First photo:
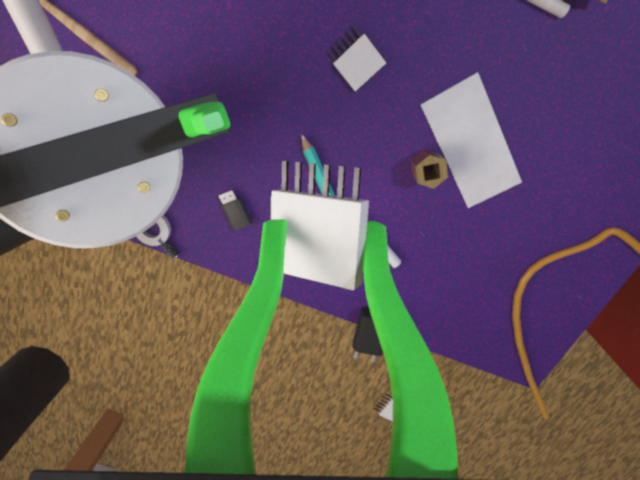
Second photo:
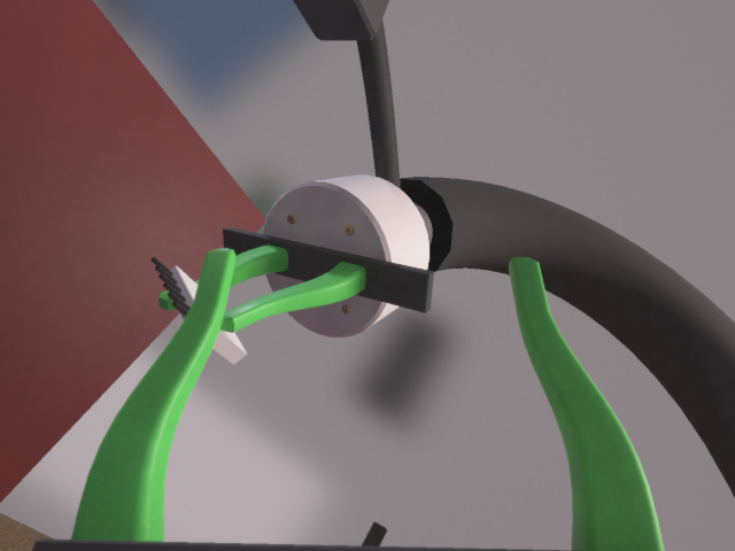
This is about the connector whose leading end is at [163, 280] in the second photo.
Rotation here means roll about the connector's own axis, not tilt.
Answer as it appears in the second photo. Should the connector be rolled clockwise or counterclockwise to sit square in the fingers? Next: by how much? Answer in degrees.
29.0° counterclockwise
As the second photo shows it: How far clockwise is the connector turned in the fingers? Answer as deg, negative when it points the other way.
+29.0
